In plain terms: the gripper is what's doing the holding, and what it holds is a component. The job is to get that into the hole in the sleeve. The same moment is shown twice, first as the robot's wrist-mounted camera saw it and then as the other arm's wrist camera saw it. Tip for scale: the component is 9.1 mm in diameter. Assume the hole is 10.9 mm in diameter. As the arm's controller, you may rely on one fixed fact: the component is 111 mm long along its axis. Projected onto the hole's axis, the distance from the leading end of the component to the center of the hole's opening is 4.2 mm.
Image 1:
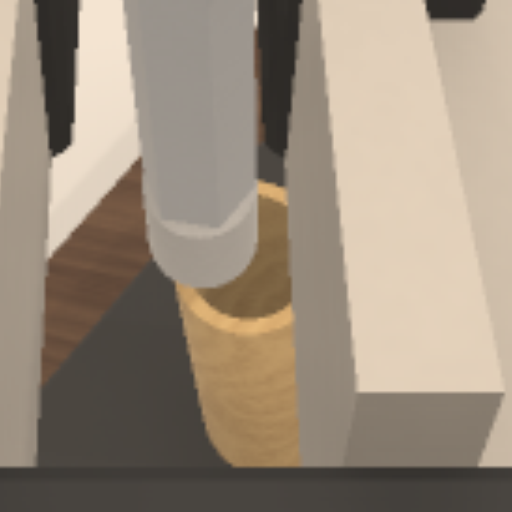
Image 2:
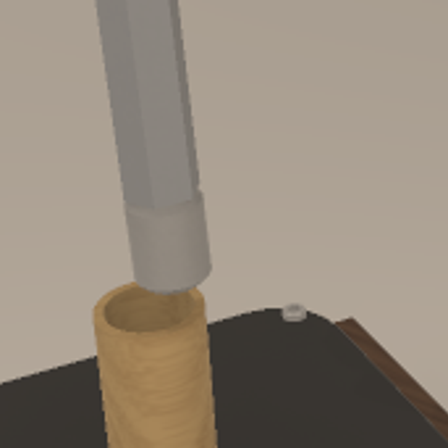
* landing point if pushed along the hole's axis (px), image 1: (207, 261)
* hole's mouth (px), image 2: (149, 307)
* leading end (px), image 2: (174, 279)

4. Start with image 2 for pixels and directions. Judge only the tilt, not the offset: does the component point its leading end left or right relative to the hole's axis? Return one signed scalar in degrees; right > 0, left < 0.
2

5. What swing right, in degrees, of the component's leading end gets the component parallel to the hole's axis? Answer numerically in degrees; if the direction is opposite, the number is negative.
-2
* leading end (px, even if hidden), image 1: (203, 238)
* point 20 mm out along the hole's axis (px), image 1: (232, 136)
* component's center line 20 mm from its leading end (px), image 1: (195, 118)
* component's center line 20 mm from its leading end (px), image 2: (152, 118)
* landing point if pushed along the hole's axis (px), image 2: (176, 310)

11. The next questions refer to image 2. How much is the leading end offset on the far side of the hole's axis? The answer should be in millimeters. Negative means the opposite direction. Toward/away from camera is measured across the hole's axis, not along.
-1.6

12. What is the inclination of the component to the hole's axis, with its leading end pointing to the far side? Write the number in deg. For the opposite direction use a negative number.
-2

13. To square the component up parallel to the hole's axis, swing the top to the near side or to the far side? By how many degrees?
near side, 2°
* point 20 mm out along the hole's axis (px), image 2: (133, 152)
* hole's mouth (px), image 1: (248, 254)
